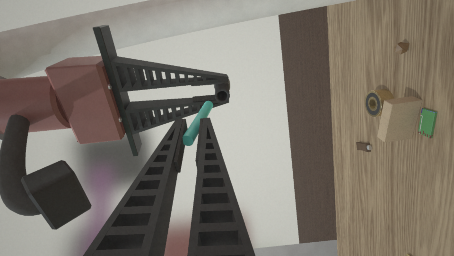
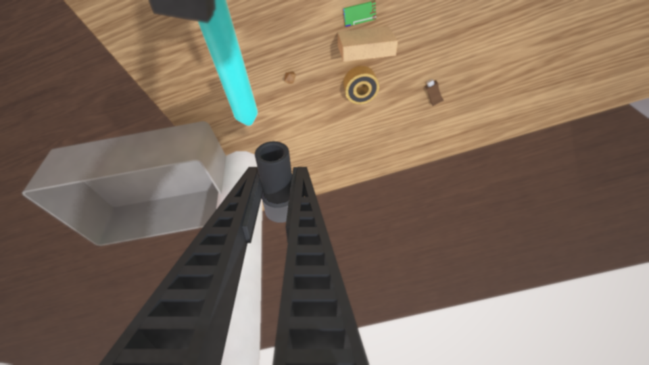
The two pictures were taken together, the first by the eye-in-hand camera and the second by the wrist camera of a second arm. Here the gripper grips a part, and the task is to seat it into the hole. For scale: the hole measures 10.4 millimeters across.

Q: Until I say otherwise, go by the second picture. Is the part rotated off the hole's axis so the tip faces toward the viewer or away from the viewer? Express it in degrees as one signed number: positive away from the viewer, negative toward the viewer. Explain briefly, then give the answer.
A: If it were straight, the part would be seen about 54° from end-on
It's seen about 44° from end-on
Its rear end leans 54 - 44 = 10° toward the viewer, so its tip points away from the viewer
Answer: 10

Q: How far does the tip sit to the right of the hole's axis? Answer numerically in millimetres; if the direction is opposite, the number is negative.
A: -6.3

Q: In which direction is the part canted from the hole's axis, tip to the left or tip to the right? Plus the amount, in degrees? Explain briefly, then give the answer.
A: Tip at [249, 122]
30 mm back along its center line: [223, 45]
If it were straight, that would be at [228, 35]
The difference has a component of 6.9 px to the left
At about 3.78 px/mm, that's 6.9 / 3.78 = 1.8 mm
Its rear end leans asin(1.8 / 30) = 3° that way, so its tip points to the right
Answer: 3° right

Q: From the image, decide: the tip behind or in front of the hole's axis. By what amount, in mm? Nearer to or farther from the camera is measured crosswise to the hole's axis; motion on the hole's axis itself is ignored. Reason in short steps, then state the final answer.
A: The second picture: tip at [249, 122], hole at [271, 151]
The first picture: tip at [209, 102], hole at [222, 96]
Let g be the gap along the axis, d the offset away from the second picture's camera, and s the offset to the right in the second picture
s ≈ -6.3 mm
In the second picture it looks 11.2 mm out along the axis: 0.74 g + 0.67 d + 0.02 s = 11.2
In the first picture it looks -11.2 mm across the axis (right is positive): 0.96 d + 0.29 s = -11.2
Solving: g = 24.1 mm, d = -9.8 mm
Answer: 9.8 mm in front
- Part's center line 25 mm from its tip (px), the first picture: [202, 115]
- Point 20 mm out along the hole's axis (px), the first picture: [222, 104]
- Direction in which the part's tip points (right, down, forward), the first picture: [0.16, -0.49, 0.86]
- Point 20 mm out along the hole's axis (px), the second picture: [265, 113]
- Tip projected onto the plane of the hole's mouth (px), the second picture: [260, 170]
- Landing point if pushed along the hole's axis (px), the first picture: [211, 93]
